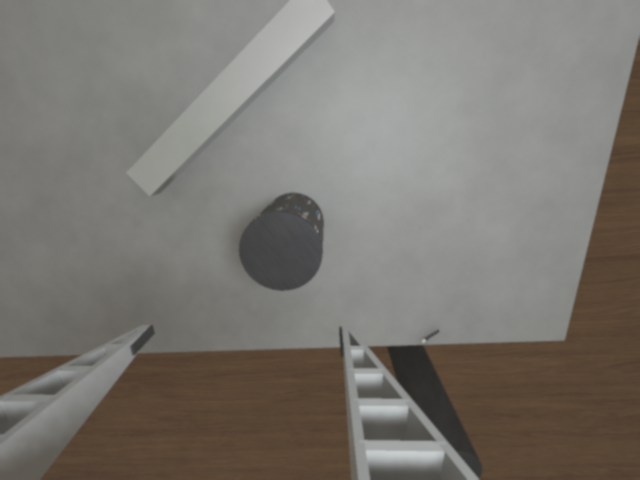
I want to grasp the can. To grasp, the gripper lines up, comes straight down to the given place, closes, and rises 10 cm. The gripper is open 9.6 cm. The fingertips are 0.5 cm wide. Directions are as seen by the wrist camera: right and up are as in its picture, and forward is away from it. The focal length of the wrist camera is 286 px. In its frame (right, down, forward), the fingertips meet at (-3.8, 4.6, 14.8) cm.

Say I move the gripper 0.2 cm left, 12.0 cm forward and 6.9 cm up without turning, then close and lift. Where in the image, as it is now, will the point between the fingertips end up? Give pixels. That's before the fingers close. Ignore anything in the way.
(277, 215)

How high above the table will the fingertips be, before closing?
8.5 cm

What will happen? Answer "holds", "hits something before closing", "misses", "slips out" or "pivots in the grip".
slips out

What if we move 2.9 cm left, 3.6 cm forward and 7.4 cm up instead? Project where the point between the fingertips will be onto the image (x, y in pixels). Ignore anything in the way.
(214, 196)

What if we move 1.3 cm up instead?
(246, 305)

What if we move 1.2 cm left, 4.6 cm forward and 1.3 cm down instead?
(246, 327)

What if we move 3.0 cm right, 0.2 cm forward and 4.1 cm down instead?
(303, 407)

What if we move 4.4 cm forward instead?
(263, 309)

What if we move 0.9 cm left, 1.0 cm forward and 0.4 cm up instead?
(234, 315)

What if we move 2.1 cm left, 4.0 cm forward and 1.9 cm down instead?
(230, 338)
